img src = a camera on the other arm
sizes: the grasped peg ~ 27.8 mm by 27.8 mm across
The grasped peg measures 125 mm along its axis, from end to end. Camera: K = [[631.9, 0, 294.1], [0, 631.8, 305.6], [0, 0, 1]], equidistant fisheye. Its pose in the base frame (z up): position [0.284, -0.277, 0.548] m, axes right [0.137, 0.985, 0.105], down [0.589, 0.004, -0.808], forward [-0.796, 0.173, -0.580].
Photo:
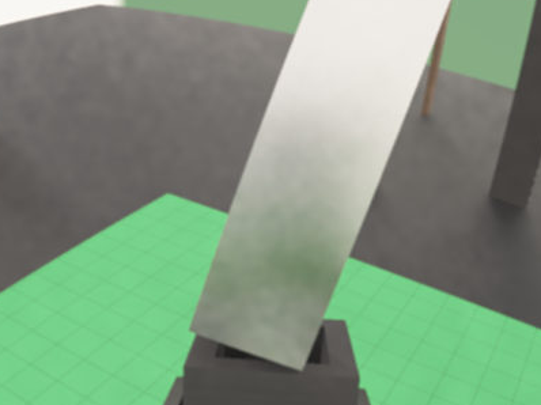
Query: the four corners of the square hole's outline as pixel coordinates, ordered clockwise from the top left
(225, 319), (324, 326), (330, 364), (214, 357)
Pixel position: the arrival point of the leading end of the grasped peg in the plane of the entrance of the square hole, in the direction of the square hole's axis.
(248, 347)
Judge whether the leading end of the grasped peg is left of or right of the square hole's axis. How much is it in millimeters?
6 mm left
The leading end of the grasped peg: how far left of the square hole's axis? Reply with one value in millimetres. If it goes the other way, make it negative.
6
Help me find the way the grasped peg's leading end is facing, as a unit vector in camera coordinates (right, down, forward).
[-0.35, 0.90, 0.26]
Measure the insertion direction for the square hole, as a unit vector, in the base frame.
[0.31, -0.01, -0.95]
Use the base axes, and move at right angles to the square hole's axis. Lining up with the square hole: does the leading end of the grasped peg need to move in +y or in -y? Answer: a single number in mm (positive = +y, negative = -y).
7
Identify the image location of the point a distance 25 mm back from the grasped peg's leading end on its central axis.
(283, 239)
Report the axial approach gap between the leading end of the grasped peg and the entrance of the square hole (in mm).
4
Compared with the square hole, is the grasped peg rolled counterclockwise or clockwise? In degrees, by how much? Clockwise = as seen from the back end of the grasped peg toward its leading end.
0°
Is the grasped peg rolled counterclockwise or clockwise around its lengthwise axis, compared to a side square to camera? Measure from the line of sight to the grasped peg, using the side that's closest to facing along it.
Counterclockwise
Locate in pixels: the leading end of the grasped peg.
(248, 331)
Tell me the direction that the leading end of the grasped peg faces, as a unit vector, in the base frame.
[0.27, -0.30, -0.92]
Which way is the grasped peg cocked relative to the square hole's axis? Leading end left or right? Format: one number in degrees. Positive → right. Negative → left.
-17
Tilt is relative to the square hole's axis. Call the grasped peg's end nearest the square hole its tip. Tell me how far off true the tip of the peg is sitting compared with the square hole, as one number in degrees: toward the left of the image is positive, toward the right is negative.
17°
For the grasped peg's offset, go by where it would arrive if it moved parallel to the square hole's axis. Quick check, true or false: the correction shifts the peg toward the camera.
False
